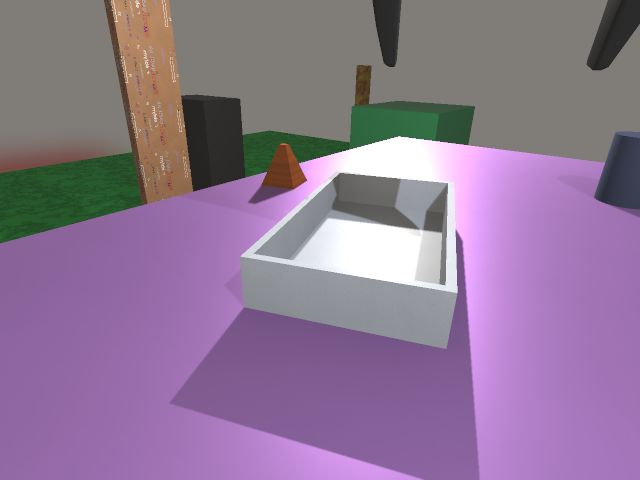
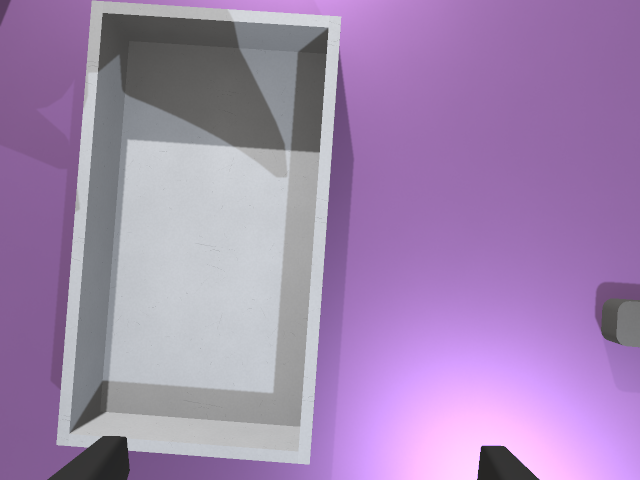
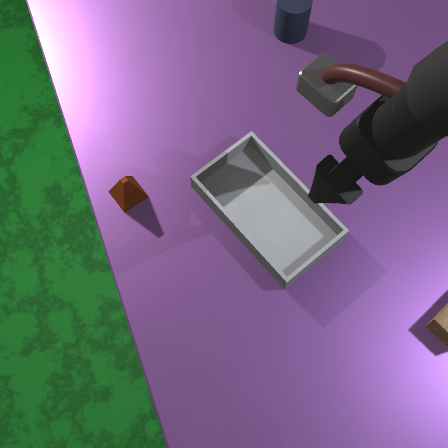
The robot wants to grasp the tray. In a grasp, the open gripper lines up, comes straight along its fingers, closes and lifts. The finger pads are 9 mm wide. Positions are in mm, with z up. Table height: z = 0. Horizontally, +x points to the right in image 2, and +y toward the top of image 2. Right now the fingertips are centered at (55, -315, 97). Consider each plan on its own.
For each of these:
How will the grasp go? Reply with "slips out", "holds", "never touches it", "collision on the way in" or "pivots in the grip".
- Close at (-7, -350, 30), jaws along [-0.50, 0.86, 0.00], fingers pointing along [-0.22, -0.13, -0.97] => never touches it
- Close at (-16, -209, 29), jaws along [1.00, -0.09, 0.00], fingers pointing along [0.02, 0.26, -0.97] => never touches it
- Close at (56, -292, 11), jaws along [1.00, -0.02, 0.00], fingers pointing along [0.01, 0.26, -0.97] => holds
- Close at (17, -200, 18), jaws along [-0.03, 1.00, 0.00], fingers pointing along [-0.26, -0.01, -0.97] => holds
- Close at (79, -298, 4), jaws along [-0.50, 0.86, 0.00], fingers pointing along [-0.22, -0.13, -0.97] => collision on the way in
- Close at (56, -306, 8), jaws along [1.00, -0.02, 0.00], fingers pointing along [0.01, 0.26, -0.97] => holds
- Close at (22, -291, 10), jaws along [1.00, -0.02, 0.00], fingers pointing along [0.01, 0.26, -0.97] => collision on the way in
